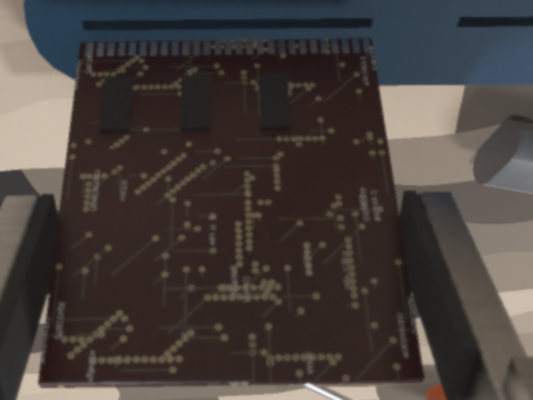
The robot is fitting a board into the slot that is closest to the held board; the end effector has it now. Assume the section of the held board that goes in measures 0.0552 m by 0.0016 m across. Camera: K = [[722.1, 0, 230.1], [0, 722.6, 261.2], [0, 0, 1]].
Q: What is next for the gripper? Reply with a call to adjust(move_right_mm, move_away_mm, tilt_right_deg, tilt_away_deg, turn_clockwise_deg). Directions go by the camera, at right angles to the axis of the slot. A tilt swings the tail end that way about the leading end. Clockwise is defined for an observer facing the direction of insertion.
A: adjust(0.3, -0.2, 0, 0, 0)
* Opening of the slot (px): [227, 24]
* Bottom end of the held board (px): [226, 42]
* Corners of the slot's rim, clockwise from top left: [81, 20], [373, 17], [371, 28], [83, 30]
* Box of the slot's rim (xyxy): [81, 17, 373, 30]
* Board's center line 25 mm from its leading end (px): [227, 145]
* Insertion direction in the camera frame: [-0.01, -0.87, 0.50]
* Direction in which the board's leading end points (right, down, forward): [-0.01, -0.87, 0.50]
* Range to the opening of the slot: 14.7 cm
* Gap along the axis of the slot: 4.6 mm
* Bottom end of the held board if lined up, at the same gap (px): [227, 41]
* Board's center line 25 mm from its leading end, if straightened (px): [227, 145]
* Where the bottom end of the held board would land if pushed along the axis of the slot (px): [226, 25]
